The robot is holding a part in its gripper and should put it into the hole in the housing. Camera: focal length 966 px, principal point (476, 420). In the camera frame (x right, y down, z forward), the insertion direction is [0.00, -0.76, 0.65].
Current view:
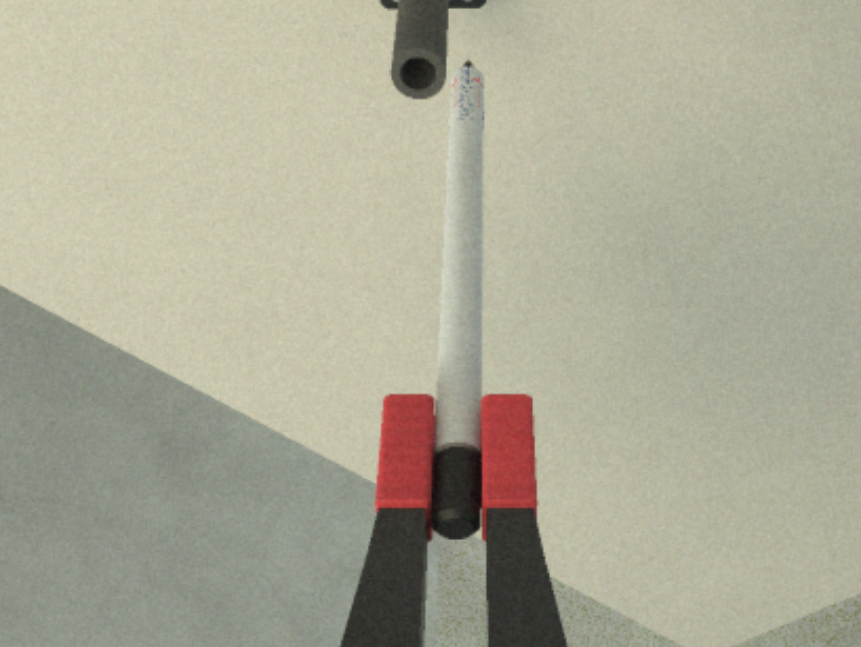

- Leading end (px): (468, 61)
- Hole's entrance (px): (418, 74)
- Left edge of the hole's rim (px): (400, 73)
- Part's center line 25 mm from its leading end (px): (466, 120)
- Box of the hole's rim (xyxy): [400, 58, 436, 90]
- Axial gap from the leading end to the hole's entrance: 0.2 mm
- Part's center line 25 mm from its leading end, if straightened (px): (467, 122)
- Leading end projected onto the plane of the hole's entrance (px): (468, 61)
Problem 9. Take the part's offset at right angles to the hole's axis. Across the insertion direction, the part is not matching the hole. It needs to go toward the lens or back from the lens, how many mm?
Back from the lens, 4.1 mm.
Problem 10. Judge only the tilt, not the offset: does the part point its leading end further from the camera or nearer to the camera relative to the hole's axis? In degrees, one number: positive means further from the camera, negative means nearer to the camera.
0.8
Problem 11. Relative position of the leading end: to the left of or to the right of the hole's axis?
Right
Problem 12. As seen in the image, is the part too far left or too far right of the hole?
Too far right
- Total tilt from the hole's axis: 1.0 degrees
